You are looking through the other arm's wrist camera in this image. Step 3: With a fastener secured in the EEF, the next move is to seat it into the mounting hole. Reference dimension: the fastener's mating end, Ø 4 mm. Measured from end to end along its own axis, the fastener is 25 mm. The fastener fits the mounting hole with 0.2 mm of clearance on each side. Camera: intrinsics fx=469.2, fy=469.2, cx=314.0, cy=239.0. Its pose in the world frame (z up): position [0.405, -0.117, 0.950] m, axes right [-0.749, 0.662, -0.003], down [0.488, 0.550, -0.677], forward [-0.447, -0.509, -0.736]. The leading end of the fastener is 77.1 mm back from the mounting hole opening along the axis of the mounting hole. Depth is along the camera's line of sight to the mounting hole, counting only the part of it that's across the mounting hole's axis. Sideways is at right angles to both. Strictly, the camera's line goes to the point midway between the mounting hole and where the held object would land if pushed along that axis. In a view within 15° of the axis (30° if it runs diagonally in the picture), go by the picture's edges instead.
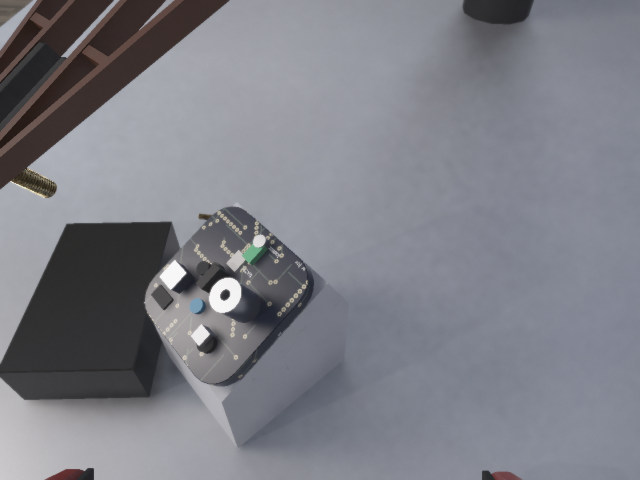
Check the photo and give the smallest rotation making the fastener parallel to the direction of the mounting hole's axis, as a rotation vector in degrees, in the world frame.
[10, 0, -5]
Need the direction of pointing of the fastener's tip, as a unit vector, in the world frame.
[-0.45, -0.20, -0.87]
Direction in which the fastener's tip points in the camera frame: [0.21, 0.27, 0.94]
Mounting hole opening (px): (225, 294)
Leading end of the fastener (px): (49, 189)
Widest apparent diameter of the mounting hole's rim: 12 px
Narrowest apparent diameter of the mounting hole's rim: 10 px
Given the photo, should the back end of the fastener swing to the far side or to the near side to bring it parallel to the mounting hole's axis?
Far side
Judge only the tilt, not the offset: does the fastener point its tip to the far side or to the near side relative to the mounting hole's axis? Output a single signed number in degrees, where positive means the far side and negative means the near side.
11
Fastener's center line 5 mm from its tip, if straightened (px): (29, 178)
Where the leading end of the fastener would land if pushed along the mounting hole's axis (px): (227, 292)
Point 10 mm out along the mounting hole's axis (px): (210, 286)
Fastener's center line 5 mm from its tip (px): (31, 181)
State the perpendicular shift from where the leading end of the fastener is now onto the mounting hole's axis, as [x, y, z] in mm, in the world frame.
[1.0, 0.0, -0.5]
